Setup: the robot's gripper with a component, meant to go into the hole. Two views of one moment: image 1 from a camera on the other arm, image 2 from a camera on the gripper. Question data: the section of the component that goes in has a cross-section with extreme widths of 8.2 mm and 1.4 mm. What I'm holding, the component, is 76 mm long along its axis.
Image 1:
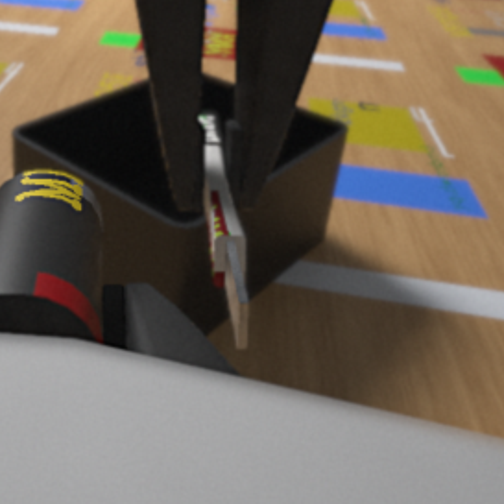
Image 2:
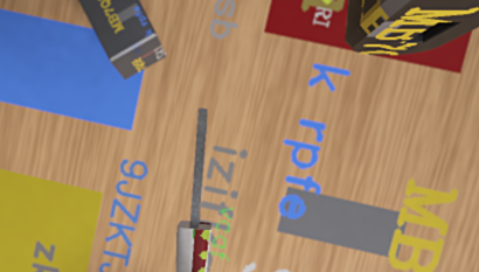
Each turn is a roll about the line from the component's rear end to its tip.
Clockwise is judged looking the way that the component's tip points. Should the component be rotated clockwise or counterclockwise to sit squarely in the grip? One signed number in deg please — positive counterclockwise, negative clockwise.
+2.6
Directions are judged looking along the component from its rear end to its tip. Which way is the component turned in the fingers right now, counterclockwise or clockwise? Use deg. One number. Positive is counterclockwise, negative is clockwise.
-2.6
